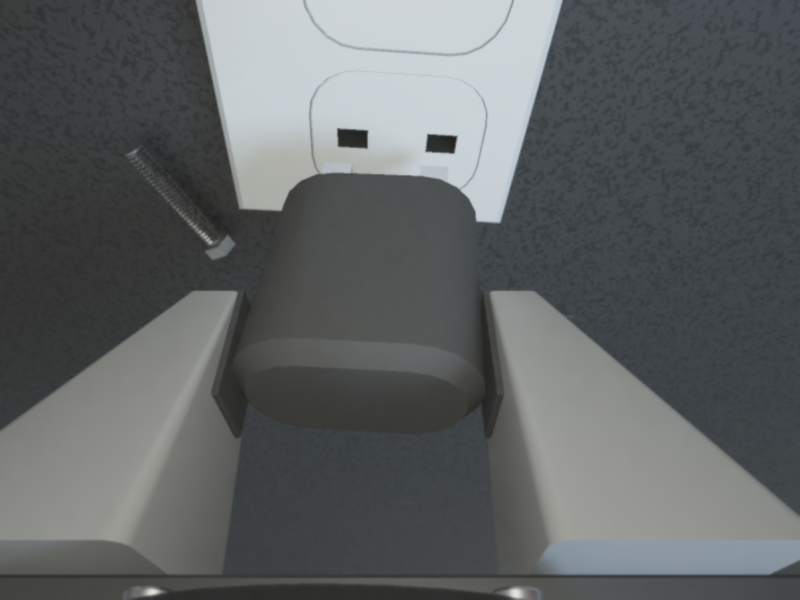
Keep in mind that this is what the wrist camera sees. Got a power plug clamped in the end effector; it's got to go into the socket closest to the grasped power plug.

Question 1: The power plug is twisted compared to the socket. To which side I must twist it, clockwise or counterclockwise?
Clockwise
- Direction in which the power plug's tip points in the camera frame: [0.06, -0.76, 0.65]
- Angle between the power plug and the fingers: 4 degrees
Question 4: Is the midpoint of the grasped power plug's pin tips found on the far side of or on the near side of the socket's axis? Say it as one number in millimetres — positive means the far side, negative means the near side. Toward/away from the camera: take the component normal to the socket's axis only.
0.0
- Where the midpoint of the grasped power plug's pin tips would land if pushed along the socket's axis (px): (387, 141)
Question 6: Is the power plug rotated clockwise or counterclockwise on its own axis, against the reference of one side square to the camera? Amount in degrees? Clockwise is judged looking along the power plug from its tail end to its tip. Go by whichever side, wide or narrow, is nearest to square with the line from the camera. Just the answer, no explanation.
Counterclockwise, 7 degrees
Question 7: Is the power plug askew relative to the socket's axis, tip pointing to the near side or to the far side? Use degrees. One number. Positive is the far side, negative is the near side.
0
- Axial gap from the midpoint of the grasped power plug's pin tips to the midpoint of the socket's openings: 12.2 mm
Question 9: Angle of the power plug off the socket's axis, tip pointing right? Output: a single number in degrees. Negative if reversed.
+4
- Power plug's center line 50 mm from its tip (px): (363, 344)
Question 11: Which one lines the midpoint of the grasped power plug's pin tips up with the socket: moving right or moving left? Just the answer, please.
Right
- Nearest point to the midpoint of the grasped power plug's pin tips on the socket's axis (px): (396, 170)
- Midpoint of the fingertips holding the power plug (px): (365, 314)
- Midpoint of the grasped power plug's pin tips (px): (386, 170)
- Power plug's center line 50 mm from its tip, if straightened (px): (381, 345)
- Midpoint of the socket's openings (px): (397, 141)
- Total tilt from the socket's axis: 4 degrees
